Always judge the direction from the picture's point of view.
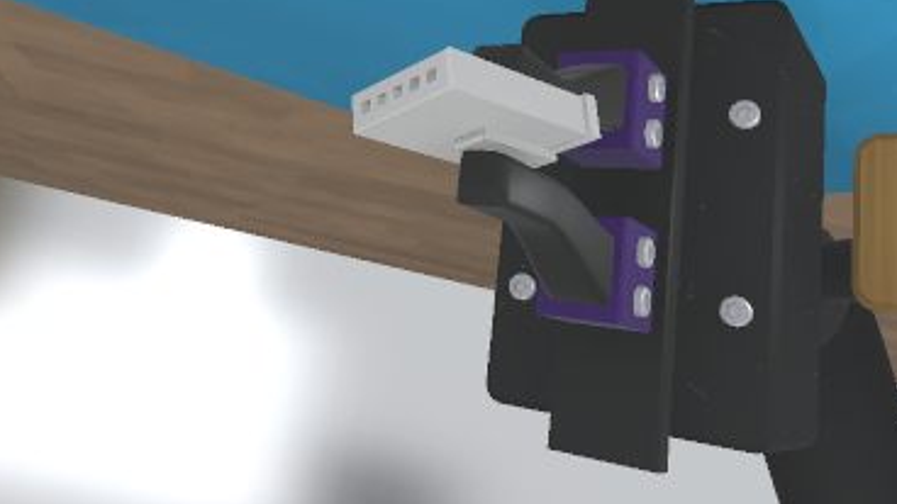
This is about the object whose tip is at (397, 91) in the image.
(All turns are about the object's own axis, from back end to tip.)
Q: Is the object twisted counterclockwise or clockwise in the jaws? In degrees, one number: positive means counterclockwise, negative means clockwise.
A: 14

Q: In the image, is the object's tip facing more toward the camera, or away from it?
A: toward
